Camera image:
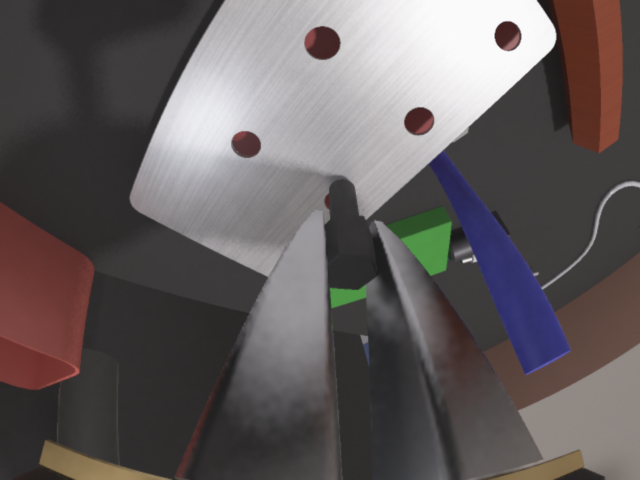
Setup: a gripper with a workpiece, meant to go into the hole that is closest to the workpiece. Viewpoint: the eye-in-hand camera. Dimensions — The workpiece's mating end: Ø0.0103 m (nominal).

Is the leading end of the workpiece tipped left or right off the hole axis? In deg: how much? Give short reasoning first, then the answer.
Leading end at (342, 190)
30 mm back along its center line: (347, 244)
If it were straight, that would be at (346, 244)
The difference has a component of 0.4 px right
At about 3.12 px/mm, that's 0.4 / 3.12 = 0.1 mm
Its back end leans asin(0.1 / 30) = 0° that way
So: 0°

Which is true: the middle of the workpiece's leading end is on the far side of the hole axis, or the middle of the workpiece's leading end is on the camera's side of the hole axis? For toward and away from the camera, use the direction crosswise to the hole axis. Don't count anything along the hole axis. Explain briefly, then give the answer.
Leading end at (342, 190), hole at (338, 201)
Gap along the axis ≈ 3.1 mm
Pushed straight in, it lands at (341, 185)
Its miss has a component of 15.4 px towards the camera
Scale that way ≈ 2.01 px/mm
Offset = 15.4 / 2.01 = 7.7 mm
So: Camera's side
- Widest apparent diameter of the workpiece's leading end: 26 px
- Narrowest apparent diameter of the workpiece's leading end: 21 px
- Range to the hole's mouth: 13.5 cm
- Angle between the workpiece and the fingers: 1°
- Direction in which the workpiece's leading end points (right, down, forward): [0.00, -0.69, 0.72]
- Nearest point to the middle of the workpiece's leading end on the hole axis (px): (338, 206)
